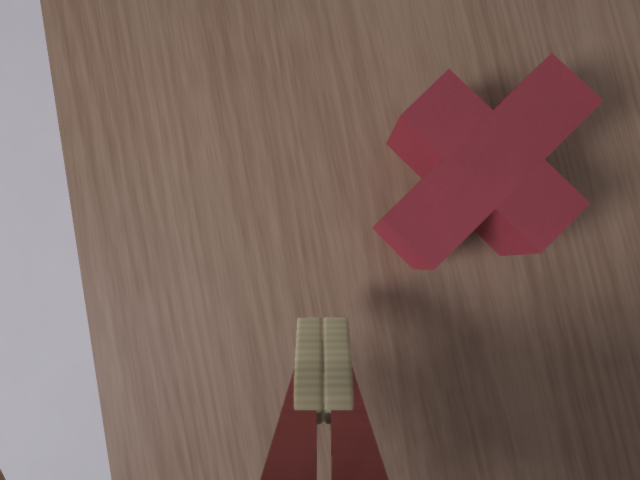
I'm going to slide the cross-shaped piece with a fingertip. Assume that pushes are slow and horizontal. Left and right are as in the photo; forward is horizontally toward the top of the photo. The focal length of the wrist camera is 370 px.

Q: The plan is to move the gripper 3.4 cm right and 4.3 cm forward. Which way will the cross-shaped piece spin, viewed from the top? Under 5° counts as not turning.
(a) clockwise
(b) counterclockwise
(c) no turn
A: a

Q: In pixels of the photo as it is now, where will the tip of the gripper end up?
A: (433, 181)

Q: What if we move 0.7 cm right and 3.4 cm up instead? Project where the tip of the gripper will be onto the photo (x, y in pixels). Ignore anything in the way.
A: (358, 346)

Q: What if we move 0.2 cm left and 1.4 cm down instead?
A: (315, 317)
